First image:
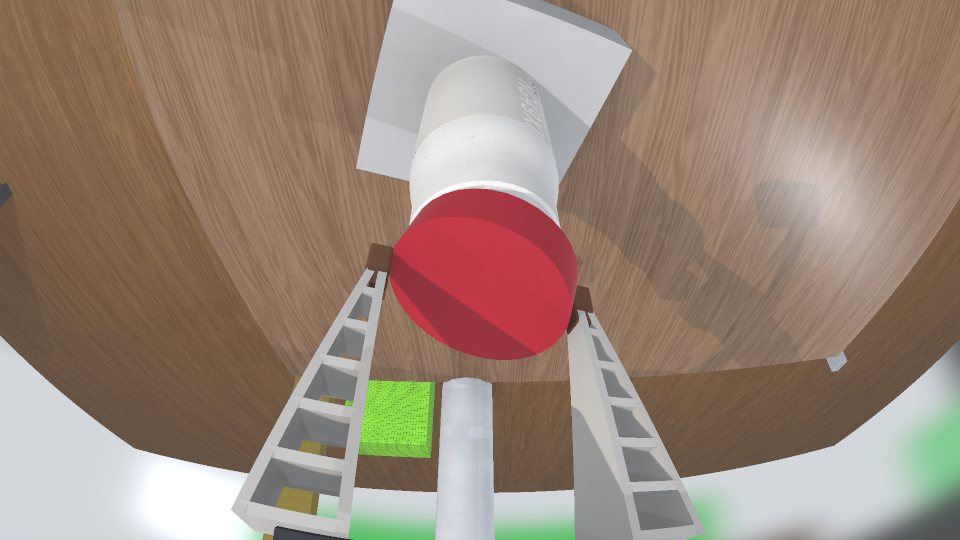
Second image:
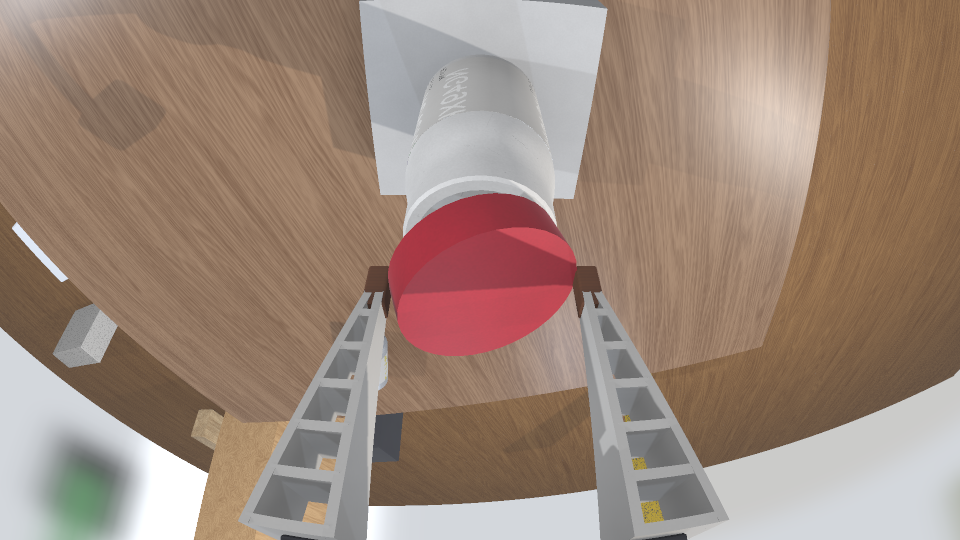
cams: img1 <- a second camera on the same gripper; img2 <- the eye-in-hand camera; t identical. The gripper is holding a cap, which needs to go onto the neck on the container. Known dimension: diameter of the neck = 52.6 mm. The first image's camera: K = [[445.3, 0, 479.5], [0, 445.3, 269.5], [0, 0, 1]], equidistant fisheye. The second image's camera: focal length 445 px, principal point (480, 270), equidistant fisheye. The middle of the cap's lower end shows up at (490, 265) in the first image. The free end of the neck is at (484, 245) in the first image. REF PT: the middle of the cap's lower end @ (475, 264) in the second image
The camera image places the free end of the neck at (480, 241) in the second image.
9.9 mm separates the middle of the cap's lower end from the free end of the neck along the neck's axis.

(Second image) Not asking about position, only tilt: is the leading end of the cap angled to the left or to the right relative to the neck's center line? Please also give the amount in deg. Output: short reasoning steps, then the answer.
Leading end at (475, 264)
10 mm back along its center line: (485, 287)
If it were straight, that would be at (475, 288)
The difference has a component of 10.1 px to the right
At about 3.25 px/mm, that's 10.1 / 3.25 = 3.1 mm
Its rear end leans asin(3.1 / 10) = 18° that way, so its leading end points to the left
Answer: left, 18°
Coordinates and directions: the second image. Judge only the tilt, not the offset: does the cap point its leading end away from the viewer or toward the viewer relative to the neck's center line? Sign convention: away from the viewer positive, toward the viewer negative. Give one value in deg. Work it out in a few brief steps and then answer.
Leading end at (475, 264)
10 mm back along its center line: (485, 287)
If it were straight, that would be at (475, 288)
The difference has a component of 0.3 px away from the viewer
At about 2.14 px/mm, that's 0.3 / 2.14 = 0.1 mm
Its rear end leans asin(0.1 / 10) = 1° that way, so its leading end points toward the viewer
Answer: -1
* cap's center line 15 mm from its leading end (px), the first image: (476, 296)
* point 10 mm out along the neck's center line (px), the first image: (484, 266)
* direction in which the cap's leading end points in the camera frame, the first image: [0.29, -0.63, 0.72]
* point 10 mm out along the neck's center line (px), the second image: (480, 263)
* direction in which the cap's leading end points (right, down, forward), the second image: [-0.31, -0.70, 0.64]
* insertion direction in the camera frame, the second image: [0.00, -0.73, 0.69]
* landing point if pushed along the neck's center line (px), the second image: (475, 243)
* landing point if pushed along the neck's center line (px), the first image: (489, 244)
